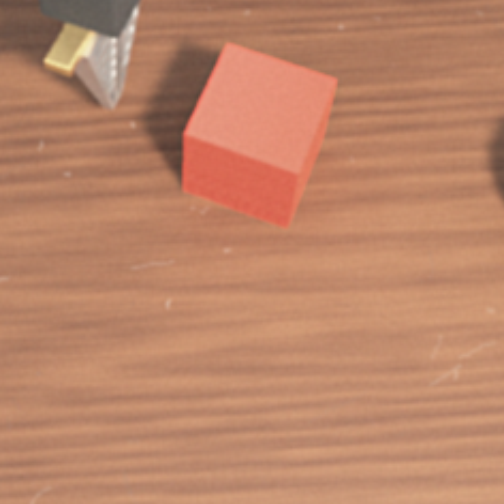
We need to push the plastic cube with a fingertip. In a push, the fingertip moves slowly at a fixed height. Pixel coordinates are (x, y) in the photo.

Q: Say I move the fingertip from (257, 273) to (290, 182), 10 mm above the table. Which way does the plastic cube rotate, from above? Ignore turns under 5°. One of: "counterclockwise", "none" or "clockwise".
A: counterclockwise
